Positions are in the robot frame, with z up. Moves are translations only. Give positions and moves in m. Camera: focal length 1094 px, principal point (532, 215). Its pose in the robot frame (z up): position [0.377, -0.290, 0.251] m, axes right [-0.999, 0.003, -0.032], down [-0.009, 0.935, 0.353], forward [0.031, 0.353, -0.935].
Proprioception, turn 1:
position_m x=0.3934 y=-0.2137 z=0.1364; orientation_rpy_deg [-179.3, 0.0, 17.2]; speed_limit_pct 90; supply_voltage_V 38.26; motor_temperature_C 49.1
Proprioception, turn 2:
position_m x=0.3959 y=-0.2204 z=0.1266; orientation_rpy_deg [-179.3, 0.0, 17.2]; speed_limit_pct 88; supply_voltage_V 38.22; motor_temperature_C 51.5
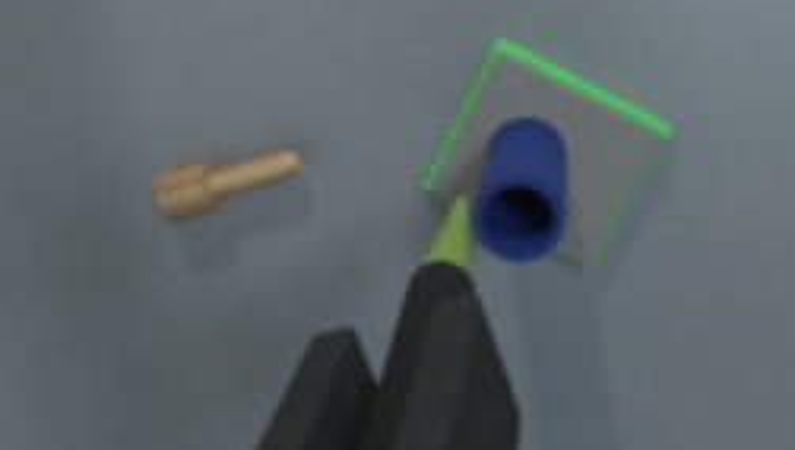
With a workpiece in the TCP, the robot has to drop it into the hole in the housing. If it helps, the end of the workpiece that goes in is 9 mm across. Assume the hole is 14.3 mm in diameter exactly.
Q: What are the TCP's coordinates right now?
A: x=0.3959 y=-0.2204 z=0.1266
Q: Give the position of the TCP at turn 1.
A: x=0.3934 y=-0.2137 z=0.1364
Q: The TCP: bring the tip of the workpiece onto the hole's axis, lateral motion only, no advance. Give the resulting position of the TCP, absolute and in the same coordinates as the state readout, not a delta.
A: x=0.3856 y=-0.2137 z=0.1266
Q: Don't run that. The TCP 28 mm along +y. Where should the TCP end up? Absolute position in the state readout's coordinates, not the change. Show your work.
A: Now at x=0.3959 y=-0.2204 z=0.1266
Move by x=0.0000 y=0.0280 z=0.0000
x: 0.3959 + 0.0000 = 0.3959
y: -0.2204 + 0.0280 = -0.1924
z: 0.1266 + 0.0000 = 0.1266
Answer: x=0.3959 y=-0.1924 z=0.1266
